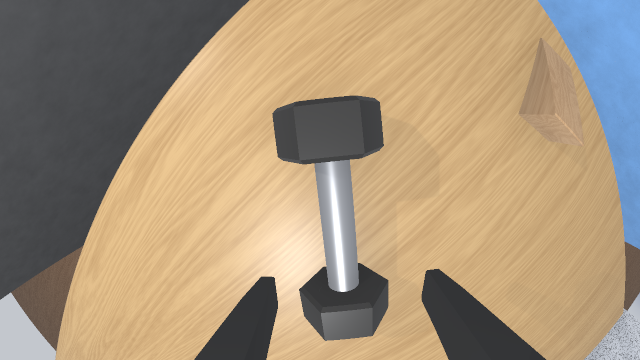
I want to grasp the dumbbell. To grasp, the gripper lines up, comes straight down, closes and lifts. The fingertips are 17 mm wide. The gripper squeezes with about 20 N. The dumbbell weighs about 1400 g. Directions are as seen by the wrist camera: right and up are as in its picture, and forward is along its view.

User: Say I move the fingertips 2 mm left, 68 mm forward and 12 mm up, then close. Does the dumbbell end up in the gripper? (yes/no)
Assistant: no

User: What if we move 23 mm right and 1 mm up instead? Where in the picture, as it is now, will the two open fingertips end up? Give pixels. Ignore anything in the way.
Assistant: [328, 290] and [465, 276]

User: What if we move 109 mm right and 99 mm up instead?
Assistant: [494, 81] and [568, 96]
